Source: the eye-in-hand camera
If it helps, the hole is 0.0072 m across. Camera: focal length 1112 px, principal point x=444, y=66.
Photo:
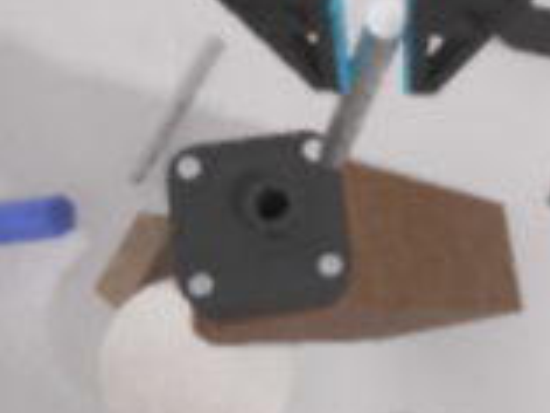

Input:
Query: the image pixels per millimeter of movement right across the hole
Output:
4.7

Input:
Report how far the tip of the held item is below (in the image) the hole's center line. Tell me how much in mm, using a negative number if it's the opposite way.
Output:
-4.2

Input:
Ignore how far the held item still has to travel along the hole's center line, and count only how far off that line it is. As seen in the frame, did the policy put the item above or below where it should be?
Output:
Above

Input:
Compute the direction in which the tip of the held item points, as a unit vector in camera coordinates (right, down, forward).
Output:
[-0.20, 0.33, 0.92]

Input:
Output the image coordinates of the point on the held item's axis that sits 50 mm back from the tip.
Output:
x=367, y=68

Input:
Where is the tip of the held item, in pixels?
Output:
x=333, y=153

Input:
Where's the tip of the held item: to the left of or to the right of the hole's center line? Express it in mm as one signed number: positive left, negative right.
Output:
-13.0

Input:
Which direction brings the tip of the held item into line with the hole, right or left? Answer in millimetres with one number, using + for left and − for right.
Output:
13.0

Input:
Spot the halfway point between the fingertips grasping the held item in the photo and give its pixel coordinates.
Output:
x=376, y=79

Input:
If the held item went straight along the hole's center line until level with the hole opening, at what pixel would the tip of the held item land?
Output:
x=332, y=185

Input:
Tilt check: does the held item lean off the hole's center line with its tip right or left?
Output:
Left

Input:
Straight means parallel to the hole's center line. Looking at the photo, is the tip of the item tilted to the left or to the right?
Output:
To the left.

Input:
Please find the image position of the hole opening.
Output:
x=271, y=203

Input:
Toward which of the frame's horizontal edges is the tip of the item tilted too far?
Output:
Toward the bottom edge

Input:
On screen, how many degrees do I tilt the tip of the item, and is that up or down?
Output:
2°, up
